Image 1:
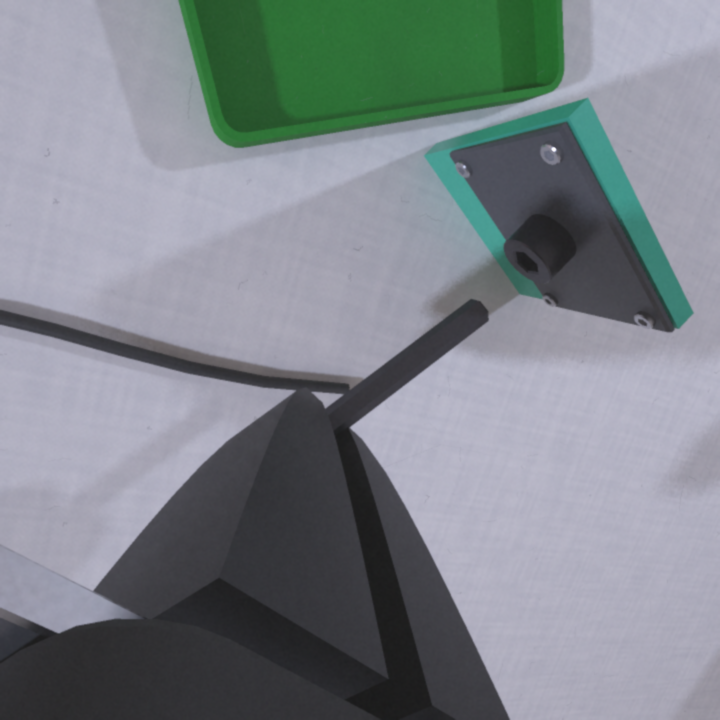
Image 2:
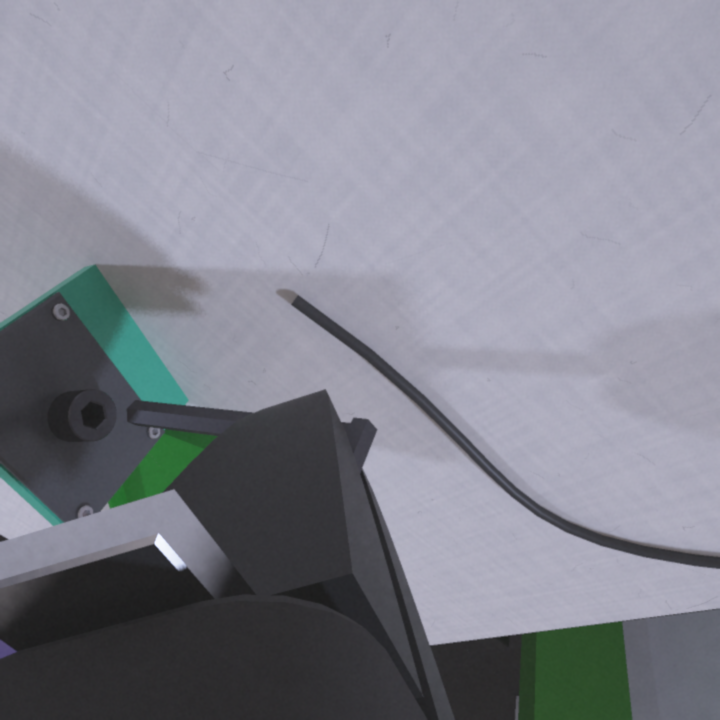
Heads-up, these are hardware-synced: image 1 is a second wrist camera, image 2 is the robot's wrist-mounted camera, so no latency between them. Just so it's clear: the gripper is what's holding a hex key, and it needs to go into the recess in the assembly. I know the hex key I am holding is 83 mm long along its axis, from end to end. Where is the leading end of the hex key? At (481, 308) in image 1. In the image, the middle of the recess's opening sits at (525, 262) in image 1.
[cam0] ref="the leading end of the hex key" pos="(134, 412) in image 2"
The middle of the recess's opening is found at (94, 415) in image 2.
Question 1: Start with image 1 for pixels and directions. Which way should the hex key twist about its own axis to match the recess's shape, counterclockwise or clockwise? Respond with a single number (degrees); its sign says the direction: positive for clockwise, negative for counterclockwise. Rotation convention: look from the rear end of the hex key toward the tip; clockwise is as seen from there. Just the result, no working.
-1

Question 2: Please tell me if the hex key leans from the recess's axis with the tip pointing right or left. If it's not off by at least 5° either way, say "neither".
Right

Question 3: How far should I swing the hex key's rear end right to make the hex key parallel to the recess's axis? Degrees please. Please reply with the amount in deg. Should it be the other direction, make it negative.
8

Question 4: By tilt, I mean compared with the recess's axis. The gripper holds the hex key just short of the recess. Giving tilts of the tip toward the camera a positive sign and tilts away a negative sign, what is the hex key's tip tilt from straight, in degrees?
-6°

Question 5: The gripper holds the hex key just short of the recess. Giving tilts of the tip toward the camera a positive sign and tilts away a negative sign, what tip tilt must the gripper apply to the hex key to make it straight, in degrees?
+6°
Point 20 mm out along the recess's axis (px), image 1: (480, 309)
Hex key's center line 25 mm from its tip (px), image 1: (416, 357)
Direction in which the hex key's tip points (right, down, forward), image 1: [0.79, -0.59, 0.14]
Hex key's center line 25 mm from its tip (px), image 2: (197, 420)
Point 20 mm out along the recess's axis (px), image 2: (134, 412)
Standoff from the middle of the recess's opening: 19.9 mm
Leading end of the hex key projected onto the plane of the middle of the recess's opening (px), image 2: (94, 414)
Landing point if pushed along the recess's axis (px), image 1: (525, 262)
